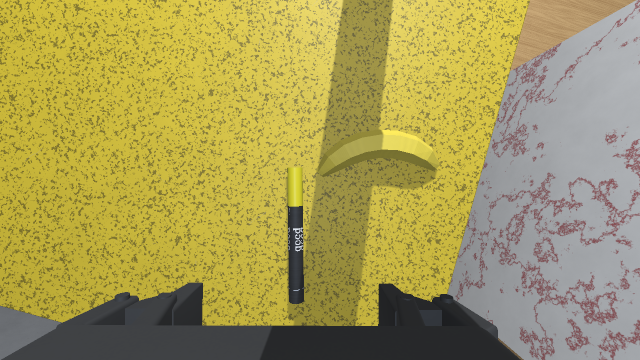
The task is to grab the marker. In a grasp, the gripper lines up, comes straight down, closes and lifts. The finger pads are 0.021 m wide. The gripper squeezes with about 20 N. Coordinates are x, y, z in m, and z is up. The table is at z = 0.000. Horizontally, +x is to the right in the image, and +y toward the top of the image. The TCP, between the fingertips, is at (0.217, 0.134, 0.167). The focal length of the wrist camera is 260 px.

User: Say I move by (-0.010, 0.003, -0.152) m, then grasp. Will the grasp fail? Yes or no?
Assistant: Yes

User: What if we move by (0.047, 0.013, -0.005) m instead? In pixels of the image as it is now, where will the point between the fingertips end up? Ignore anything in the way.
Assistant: (392, 272)

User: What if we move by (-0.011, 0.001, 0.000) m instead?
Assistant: (266, 304)
